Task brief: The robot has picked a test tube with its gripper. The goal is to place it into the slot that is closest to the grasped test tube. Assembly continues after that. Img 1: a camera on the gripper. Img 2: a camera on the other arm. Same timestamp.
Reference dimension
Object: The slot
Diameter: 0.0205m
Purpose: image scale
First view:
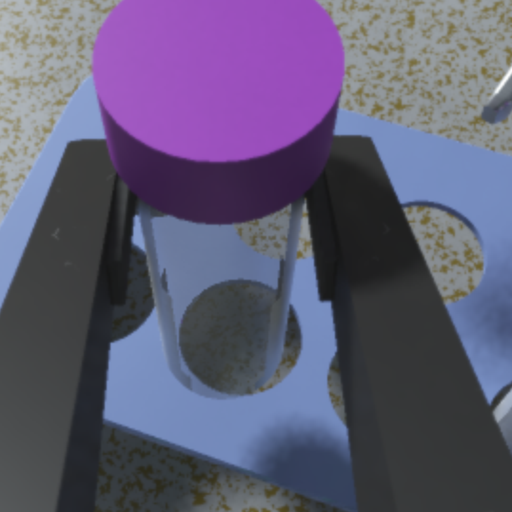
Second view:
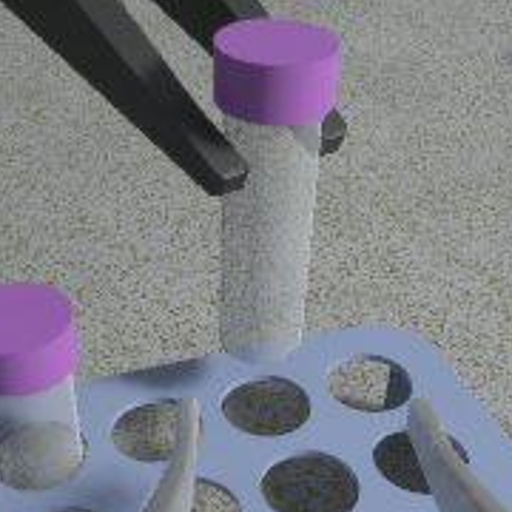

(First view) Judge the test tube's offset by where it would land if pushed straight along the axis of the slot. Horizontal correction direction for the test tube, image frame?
right

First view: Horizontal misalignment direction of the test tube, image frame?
left

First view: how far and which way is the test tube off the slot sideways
2.7 mm left

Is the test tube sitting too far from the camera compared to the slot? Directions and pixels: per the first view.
No
